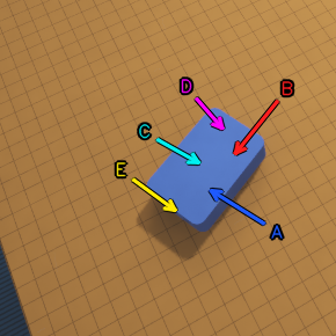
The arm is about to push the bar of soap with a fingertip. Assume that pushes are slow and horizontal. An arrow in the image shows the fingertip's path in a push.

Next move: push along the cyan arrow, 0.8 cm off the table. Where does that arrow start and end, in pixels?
From (158, 139) to (198, 162)

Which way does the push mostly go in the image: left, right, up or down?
right

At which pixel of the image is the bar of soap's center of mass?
(208, 168)

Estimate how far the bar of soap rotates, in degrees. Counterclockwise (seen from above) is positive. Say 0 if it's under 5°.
0
